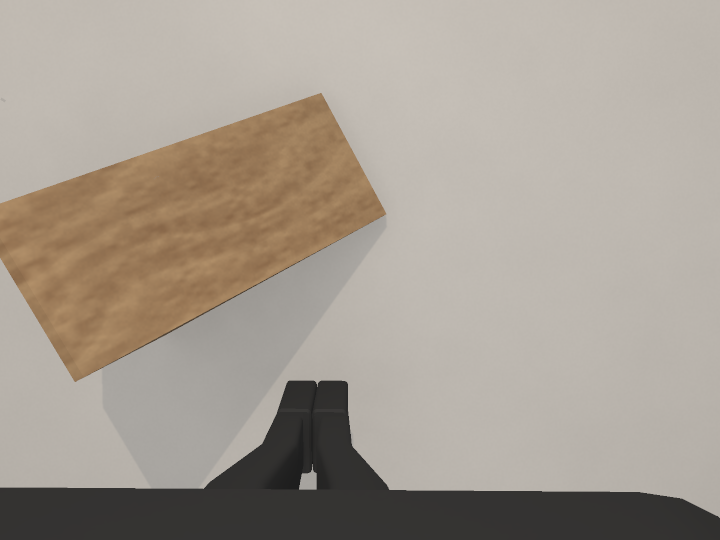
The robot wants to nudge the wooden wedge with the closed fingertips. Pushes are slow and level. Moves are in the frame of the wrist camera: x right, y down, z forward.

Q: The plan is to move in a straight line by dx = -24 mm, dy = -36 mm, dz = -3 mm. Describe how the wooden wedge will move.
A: It slides along with almost no turn.

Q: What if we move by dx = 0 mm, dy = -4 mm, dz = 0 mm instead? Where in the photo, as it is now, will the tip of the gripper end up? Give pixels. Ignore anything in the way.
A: [317, 392]

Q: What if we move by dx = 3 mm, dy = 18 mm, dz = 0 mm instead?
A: [330, 480]

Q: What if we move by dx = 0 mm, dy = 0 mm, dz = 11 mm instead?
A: [321, 397]
